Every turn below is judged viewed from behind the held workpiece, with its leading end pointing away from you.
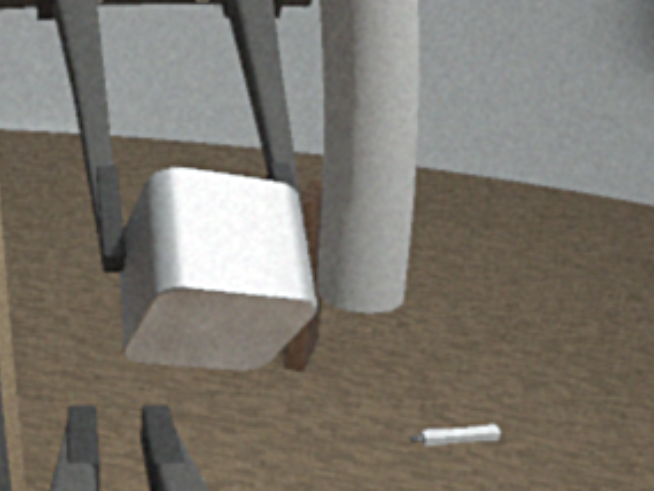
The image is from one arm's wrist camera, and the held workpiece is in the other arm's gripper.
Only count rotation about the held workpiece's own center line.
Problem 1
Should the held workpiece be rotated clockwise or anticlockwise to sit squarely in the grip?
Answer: clockwise

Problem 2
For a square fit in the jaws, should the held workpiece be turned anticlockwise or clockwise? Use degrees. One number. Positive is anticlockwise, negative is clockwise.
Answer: -12
